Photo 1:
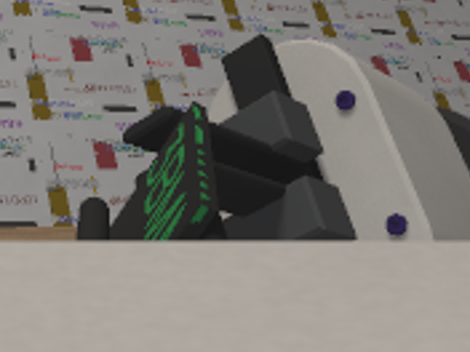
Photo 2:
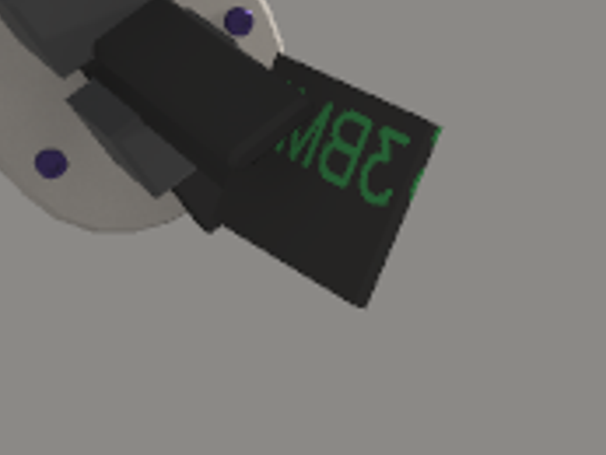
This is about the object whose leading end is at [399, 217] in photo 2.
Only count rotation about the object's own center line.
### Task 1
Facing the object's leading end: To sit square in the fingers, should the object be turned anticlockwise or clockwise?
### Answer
clockwise
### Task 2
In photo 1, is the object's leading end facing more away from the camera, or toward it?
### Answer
away
